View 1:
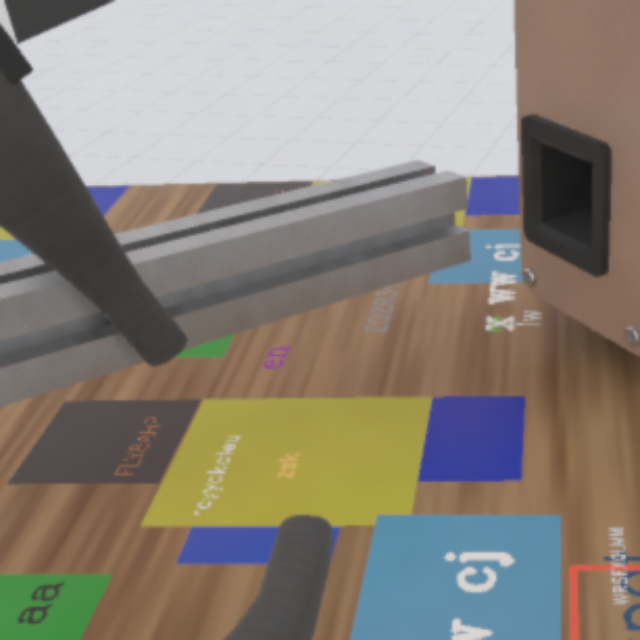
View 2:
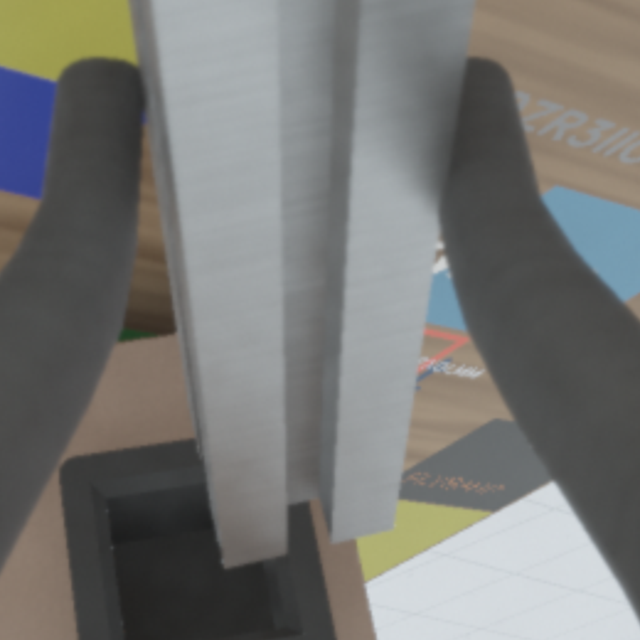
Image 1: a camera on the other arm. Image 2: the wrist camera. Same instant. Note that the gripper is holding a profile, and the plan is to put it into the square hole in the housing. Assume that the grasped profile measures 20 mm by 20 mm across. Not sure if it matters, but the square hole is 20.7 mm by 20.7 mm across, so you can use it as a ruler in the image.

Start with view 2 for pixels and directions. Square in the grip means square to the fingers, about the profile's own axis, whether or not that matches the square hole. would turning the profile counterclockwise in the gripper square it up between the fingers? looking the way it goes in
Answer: no
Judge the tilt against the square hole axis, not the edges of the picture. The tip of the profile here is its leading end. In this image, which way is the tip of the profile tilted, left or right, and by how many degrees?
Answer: Right, 2 degrees
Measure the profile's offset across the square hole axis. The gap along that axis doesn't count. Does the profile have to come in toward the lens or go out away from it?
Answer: in
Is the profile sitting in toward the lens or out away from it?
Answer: out
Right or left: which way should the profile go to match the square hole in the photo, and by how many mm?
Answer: Left, 11 mm
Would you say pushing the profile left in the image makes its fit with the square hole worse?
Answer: No
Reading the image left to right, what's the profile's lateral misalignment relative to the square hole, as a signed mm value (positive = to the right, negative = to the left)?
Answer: +11 mm
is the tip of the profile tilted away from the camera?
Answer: yes
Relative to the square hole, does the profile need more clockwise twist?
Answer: Yes.
